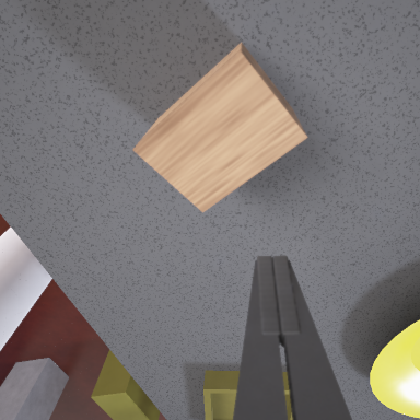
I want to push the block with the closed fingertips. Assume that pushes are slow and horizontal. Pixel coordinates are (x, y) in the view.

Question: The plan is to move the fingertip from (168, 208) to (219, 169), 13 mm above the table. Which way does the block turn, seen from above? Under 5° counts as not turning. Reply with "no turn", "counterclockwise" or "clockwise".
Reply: counterclockwise
